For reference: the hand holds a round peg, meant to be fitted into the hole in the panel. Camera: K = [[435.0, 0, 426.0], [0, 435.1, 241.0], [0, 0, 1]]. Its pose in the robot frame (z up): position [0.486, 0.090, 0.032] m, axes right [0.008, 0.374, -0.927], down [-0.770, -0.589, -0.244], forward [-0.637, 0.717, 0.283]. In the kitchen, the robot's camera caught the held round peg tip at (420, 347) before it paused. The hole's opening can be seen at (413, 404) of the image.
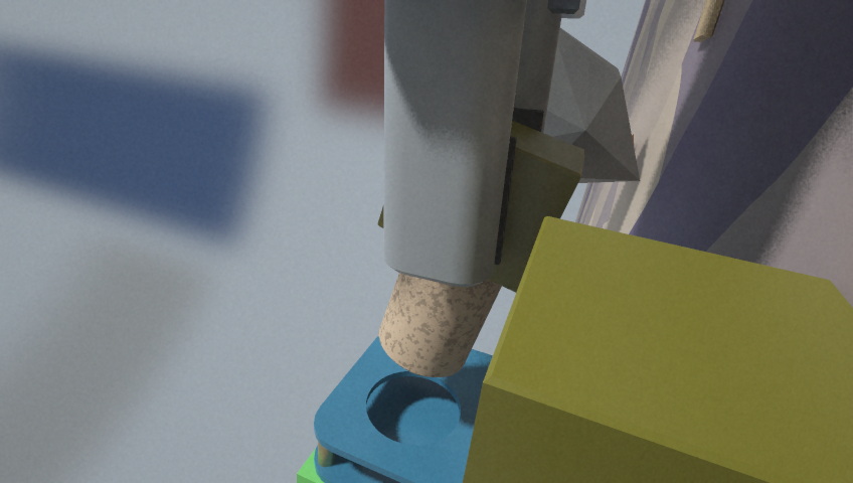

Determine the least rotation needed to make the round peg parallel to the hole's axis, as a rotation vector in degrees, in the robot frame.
[3, -11, -3]
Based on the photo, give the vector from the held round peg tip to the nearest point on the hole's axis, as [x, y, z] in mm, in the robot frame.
[0.0, 0.0, 0.0]
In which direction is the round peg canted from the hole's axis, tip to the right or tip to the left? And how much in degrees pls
Left, 12 deg
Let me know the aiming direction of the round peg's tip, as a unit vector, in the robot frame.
[-0.93, -0.31, 0.20]
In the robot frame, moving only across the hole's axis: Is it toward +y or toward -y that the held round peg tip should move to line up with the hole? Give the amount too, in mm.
0.0 mm
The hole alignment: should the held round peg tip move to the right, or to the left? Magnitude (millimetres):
0.0 mm
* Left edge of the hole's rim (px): (366, 398)
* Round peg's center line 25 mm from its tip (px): (449, 277)
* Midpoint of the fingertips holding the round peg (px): (472, 223)
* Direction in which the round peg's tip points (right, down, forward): [-0.31, 0.85, 0.43]
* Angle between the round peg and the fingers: 16 deg
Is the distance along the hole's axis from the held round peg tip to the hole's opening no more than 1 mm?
No
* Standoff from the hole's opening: 22.4 mm
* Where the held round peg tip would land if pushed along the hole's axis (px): (413, 404)
